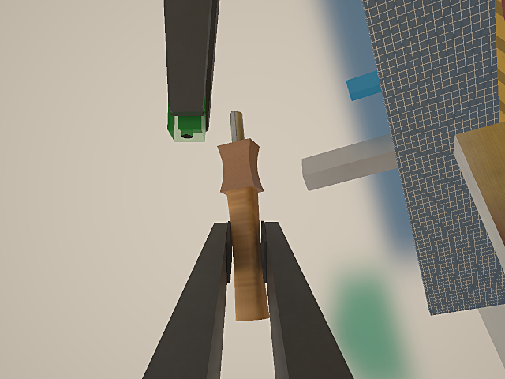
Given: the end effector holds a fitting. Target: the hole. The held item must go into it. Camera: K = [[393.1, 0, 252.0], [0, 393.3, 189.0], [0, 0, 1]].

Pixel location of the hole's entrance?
[187, 136]

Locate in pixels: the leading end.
[236, 114]

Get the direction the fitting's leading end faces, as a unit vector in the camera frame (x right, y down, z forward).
[-0.09, -0.96, 0.27]

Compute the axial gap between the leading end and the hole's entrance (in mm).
1.6 mm

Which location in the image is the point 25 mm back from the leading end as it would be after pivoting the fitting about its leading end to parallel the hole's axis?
[236, 186]

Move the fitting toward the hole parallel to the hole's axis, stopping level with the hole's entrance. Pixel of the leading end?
[236, 109]

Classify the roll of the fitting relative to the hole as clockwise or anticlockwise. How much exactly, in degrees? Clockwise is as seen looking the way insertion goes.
Unclear from this view: somewhere between 10° anticlockwise and 42° anticlockwise. I'd look again from closer, or from another side.

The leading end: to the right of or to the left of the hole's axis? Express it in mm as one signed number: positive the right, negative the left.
17.8

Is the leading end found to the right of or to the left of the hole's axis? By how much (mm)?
Right, 17.8 mm

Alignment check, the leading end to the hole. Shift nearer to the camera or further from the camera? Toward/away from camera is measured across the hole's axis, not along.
Further

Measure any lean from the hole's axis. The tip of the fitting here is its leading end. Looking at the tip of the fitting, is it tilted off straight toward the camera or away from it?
Away

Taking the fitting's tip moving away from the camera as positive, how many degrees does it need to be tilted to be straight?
-5°

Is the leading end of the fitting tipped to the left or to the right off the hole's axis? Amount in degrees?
Left, 4°

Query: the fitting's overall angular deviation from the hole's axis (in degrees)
6°
